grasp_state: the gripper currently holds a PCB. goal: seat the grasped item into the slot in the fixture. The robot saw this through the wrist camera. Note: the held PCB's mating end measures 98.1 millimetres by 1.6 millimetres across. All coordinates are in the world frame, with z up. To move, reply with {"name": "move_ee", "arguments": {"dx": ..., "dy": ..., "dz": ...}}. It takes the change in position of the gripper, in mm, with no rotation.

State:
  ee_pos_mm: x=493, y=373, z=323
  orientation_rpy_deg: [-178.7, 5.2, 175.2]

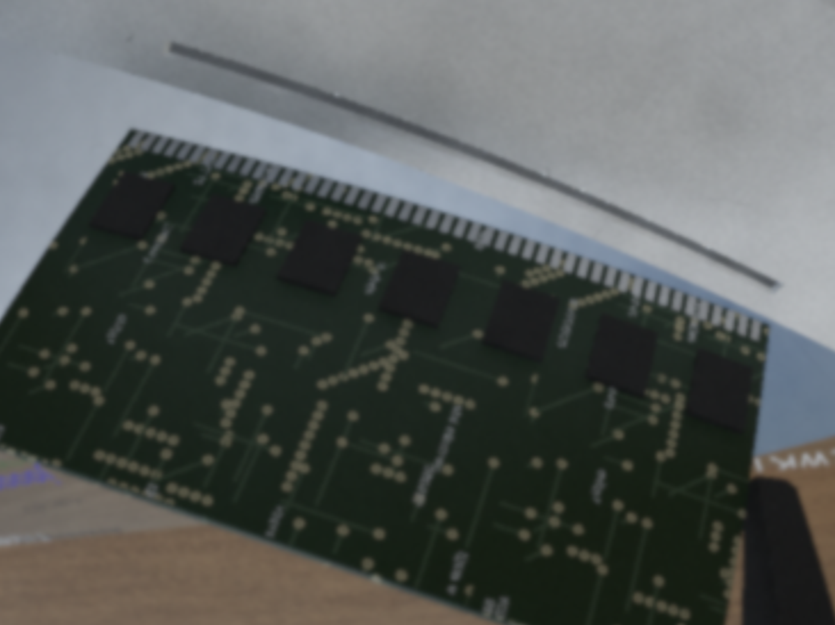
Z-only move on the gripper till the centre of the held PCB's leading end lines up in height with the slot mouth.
{"name": "move_ee", "arguments": {"dx": 0, "dy": 0, "dz": -8}}
